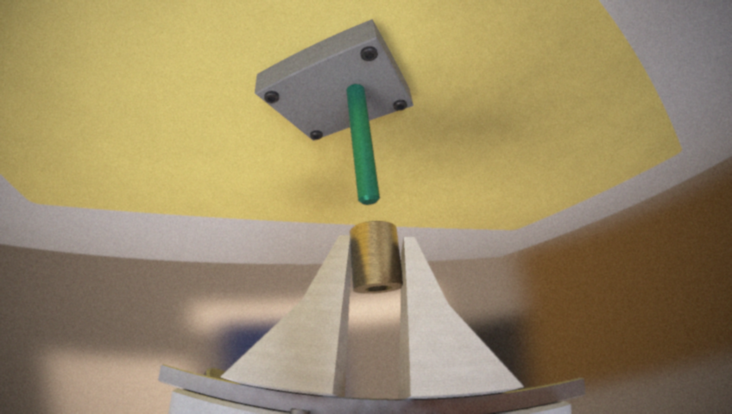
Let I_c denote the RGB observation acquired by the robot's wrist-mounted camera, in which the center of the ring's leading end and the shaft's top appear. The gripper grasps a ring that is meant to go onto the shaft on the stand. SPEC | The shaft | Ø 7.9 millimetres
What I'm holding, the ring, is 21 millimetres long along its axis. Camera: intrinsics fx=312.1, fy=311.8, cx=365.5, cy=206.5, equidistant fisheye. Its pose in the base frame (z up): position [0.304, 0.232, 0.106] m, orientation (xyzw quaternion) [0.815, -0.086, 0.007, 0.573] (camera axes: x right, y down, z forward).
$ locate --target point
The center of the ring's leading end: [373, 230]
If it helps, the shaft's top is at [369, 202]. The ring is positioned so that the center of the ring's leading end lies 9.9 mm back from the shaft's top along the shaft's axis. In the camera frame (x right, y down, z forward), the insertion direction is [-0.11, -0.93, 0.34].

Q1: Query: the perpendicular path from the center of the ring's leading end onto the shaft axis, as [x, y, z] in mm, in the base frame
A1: [0.1, 1.6, 0.0]
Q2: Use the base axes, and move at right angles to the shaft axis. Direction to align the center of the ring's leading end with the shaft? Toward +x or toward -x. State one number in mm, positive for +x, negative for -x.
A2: 0
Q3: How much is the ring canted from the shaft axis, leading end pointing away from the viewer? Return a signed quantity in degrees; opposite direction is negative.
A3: +7
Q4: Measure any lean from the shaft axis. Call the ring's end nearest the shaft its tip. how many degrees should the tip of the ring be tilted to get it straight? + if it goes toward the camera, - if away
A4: +7°
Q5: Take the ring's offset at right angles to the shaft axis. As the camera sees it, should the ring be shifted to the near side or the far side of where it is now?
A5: the near side
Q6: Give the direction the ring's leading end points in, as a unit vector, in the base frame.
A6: [0.02, -0.12, -0.99]
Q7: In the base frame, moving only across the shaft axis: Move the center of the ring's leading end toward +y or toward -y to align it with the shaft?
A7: +y
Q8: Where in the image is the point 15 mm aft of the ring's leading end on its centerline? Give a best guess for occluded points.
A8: [376, 272]
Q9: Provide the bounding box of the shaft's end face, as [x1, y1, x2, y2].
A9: [361, 199, 377, 205]
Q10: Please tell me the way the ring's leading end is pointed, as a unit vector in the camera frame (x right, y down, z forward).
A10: [-0.08, -0.89, 0.45]
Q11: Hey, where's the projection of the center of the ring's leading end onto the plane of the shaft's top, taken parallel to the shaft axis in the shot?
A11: [369, 203]
